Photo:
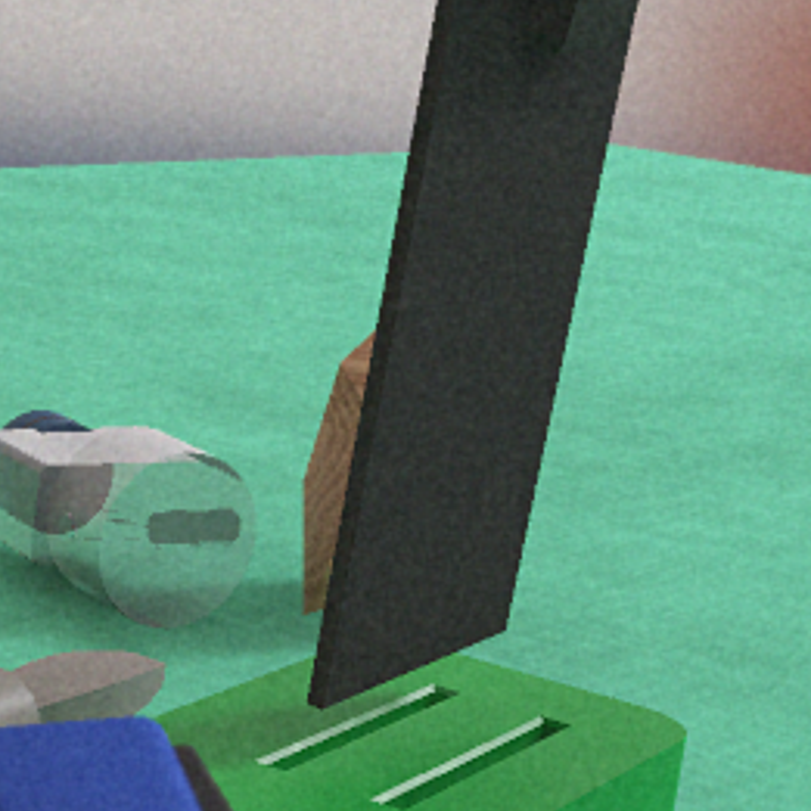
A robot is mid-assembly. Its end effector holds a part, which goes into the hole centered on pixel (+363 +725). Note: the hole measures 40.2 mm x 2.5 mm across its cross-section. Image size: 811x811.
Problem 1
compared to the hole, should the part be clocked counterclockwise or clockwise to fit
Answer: counterclockwise
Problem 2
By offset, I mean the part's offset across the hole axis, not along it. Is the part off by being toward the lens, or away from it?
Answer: Away from the lens, 4 mm.
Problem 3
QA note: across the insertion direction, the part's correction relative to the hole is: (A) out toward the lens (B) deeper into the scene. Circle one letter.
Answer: A
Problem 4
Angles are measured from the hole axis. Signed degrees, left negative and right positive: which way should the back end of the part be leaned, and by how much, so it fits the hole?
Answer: -3°
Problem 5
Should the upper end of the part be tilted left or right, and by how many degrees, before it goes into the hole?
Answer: Left, 3 degrees
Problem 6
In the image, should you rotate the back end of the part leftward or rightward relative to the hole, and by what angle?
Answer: Leftward, 3°
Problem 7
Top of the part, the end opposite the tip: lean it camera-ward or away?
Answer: Away
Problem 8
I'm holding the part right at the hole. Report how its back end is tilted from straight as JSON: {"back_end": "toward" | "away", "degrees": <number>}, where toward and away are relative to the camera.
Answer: {"back_end": "toward", "degrees": 5}
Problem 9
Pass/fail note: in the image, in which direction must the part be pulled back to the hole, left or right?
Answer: Left
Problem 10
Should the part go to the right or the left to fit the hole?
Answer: It should go to the left.
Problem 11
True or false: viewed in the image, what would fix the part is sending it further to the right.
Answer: False
